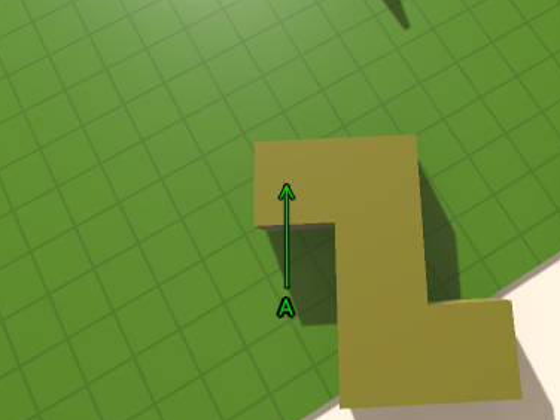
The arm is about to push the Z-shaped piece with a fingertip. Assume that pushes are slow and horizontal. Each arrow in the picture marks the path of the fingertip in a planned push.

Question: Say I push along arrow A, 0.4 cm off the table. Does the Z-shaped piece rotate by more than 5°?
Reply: Yes
